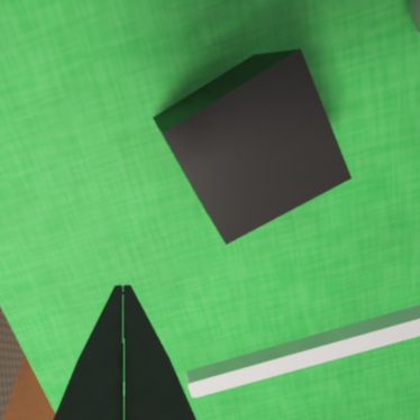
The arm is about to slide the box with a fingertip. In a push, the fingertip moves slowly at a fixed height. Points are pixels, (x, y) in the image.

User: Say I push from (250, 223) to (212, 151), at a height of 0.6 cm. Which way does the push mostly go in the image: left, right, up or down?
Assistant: up

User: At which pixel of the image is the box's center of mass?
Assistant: (240, 144)

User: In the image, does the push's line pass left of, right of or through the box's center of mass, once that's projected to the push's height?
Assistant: Left of it

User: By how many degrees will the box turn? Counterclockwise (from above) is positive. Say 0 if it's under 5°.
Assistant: -33
